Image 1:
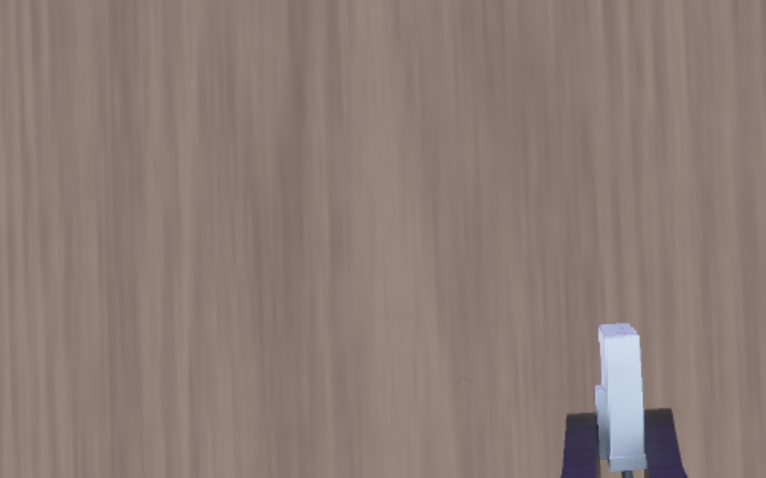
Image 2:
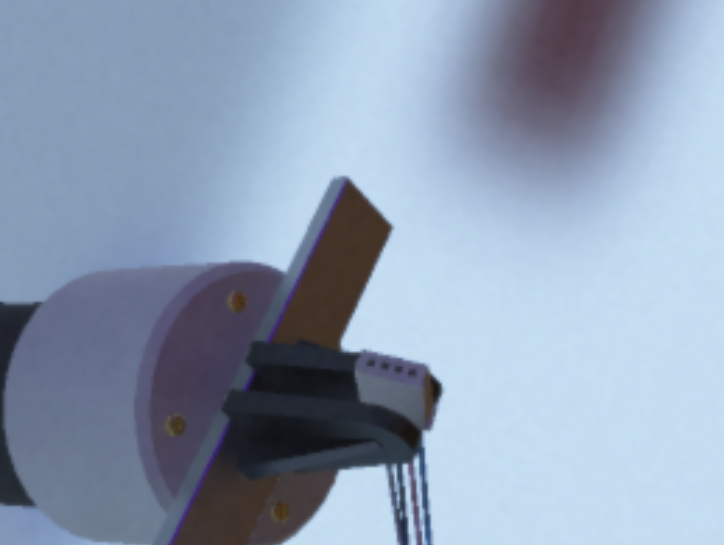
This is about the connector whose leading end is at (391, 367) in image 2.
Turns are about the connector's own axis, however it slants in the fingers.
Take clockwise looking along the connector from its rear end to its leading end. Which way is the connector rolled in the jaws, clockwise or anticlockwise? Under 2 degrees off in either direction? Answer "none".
clockwise
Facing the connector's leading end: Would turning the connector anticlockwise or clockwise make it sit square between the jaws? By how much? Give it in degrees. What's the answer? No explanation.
4.3 degrees clockwise
